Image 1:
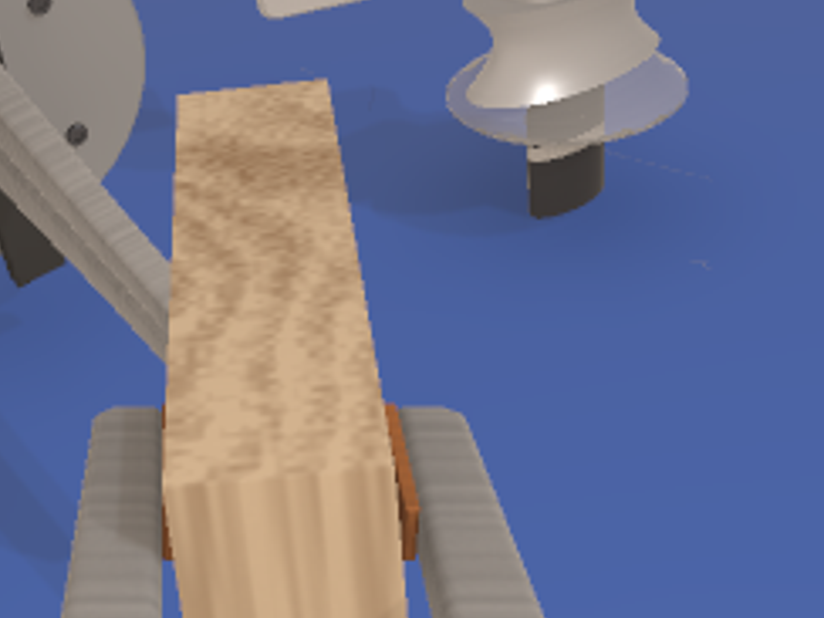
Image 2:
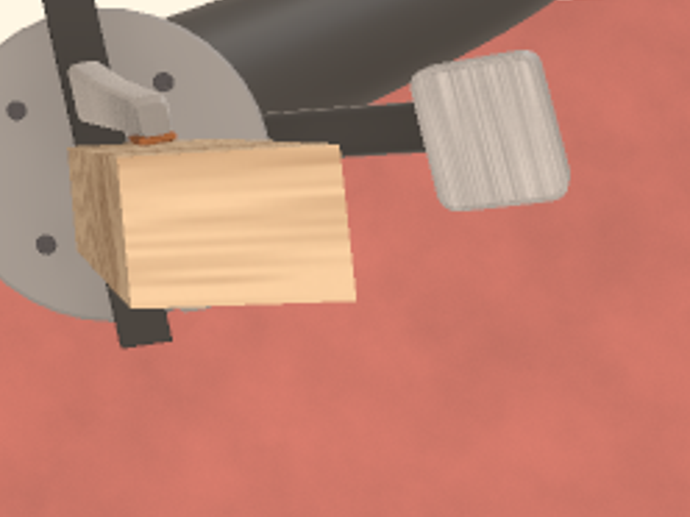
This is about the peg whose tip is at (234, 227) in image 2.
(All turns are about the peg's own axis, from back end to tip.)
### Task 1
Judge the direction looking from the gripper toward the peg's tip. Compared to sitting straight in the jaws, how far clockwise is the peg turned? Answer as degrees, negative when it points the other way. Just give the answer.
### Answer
-7
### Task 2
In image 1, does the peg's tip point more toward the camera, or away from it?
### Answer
away
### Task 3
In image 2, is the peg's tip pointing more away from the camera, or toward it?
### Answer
toward
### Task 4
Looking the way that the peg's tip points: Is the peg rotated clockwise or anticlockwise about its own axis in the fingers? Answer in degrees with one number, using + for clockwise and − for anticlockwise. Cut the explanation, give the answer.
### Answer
-7
